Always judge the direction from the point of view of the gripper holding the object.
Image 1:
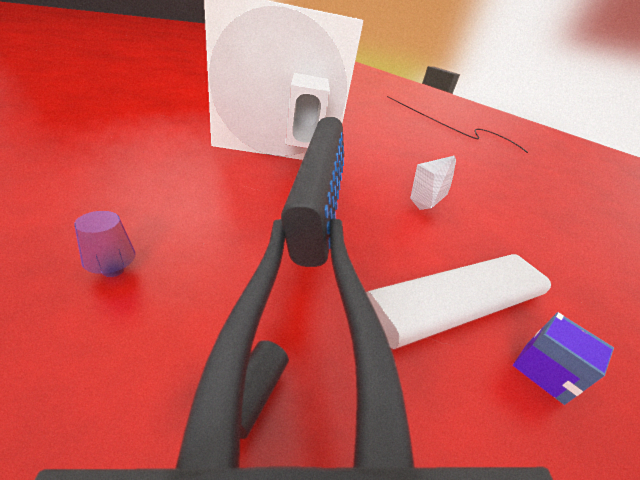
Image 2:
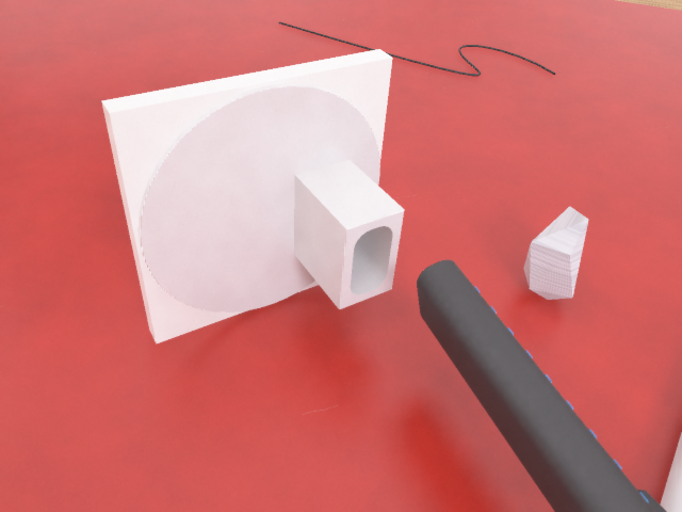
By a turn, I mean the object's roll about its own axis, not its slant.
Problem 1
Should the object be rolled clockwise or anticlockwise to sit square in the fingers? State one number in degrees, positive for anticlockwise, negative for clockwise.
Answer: -5.5
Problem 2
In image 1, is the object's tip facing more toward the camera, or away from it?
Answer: away
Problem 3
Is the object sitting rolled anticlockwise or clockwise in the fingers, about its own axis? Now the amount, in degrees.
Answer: anticlockwise, 5.5°
